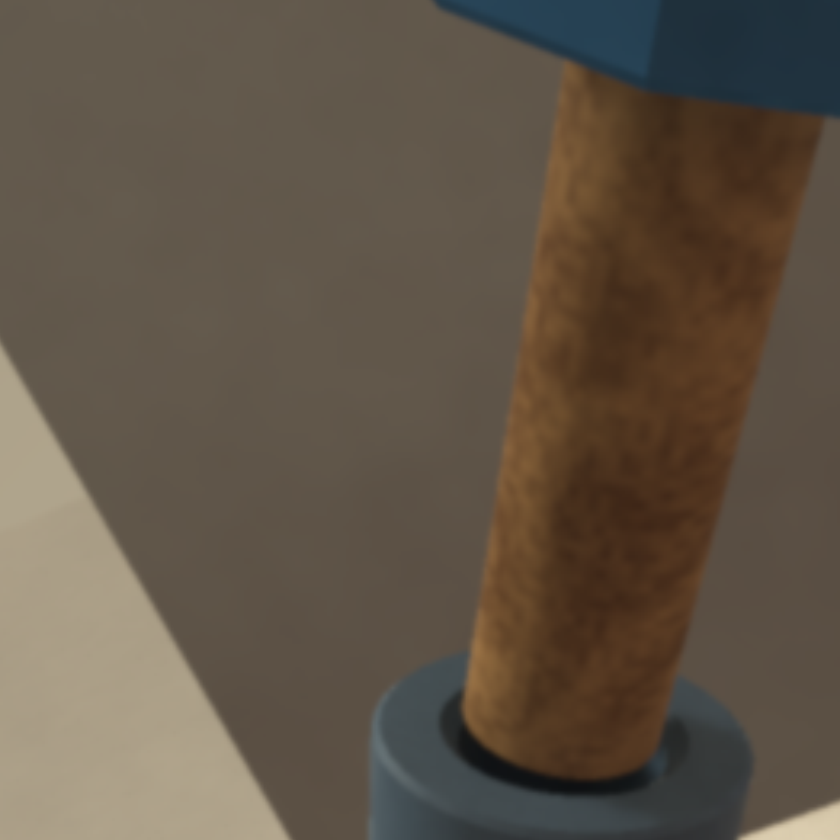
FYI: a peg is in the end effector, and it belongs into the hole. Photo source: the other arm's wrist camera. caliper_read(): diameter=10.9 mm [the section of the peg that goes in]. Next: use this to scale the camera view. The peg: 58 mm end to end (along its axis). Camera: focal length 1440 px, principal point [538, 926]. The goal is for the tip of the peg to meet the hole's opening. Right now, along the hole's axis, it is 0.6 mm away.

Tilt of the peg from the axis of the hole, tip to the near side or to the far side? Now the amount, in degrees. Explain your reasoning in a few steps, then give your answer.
If it were straight, the peg would be seen about 61° from end-on
It's seen about 58° from end-on
Its tail end leans 61 - 58 = 3° to the near side, so its tip points to the far side
So: far side, 3 degrees

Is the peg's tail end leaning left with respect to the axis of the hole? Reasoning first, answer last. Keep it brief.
Tip at [561, 719]
30 mm back along its center line: [690, 111]
If it were straight, that would be at [631, 94]
The difference has a component of 60.4 px right
At about 23.96 px/mm, that's 60.4 / 23.96 = 2.5 mm
Its tail end leans asin(2.5 / 30) = 5° that way, so its tip points left
So: no

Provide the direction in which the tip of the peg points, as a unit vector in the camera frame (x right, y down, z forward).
[-0.17, 0.74, 0.65]

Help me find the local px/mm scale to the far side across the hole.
9.0

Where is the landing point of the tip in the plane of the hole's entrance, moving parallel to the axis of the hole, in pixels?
[560, 730]

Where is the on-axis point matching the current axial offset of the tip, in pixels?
[565, 718]
